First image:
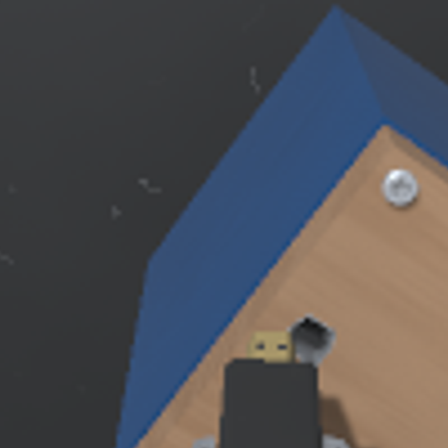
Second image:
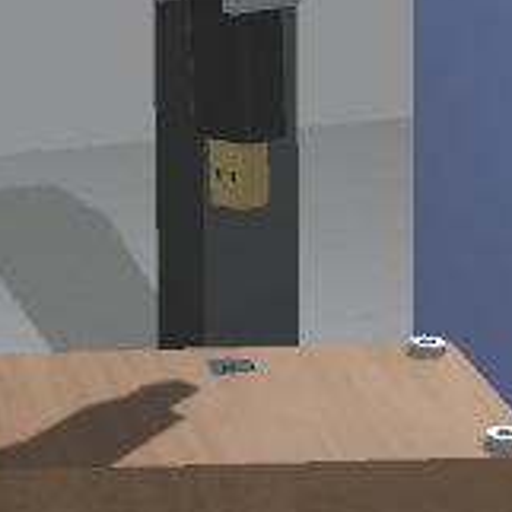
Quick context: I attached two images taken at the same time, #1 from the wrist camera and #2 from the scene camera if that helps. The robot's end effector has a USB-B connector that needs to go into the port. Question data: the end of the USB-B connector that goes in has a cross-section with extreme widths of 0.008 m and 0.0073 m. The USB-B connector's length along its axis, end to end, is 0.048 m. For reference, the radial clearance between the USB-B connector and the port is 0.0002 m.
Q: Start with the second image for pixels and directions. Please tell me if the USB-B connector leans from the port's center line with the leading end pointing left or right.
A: right
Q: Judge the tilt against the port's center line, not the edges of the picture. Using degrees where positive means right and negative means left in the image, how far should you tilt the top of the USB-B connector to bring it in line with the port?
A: 2°
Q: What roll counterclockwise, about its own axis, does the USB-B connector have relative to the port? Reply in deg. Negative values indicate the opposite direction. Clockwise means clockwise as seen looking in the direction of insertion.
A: 34
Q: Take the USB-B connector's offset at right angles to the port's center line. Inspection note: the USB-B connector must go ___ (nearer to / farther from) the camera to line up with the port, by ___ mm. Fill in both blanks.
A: Nearer to, 13.4 mm
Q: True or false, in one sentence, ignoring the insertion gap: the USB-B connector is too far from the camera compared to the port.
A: True, it is too far from the camera.
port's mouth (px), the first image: x=309, y=339
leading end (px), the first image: x=271, y=349
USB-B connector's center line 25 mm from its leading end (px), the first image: x=270, y=429
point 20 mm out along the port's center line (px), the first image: x=315, y=391
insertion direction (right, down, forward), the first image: [0.01, -0.54, 0.84]
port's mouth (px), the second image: x=231, y=365
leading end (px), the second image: x=242, y=203
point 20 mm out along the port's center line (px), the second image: x=230, y=252
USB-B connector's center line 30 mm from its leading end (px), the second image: x=236, y=34
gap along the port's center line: 25.2 mm
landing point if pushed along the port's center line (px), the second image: x=243, y=343
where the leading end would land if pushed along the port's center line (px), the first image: x=267, y=287
